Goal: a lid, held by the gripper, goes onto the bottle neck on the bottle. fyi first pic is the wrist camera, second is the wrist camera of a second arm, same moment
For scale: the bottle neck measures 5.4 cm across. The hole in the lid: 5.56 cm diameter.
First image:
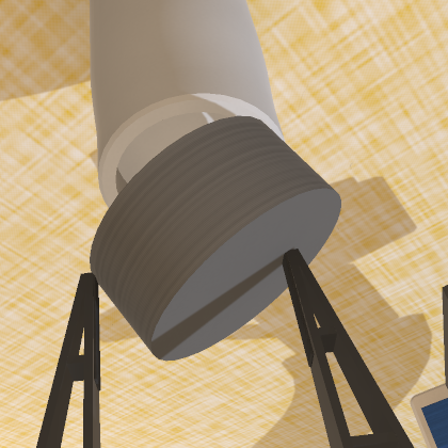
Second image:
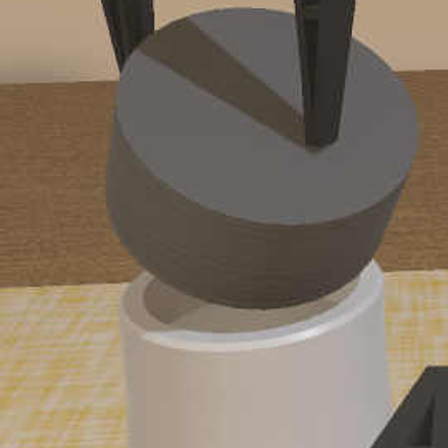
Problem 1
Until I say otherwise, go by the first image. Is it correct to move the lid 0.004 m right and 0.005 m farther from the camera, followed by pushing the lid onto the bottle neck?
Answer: No. Swing the lid's back end 29.7° left and 15.6° closer to the camera, pivoting on its leading end. Then make that move, and guide it straight on.
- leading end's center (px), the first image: [184, 210]
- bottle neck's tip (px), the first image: [193, 178]
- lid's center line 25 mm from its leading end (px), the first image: [246, 278]
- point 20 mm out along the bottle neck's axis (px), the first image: [202, 229]
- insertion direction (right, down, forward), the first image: [-0.08, -0.78, 0.62]
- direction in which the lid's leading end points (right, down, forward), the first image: [-0.59, -0.72, 0.37]
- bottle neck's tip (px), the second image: [253, 282]
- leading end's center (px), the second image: [251, 191]
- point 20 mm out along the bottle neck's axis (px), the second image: [247, 190]
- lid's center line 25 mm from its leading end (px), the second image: [273, 108]
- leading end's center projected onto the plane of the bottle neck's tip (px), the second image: [257, 269]
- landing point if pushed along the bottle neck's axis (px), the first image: [178, 166]
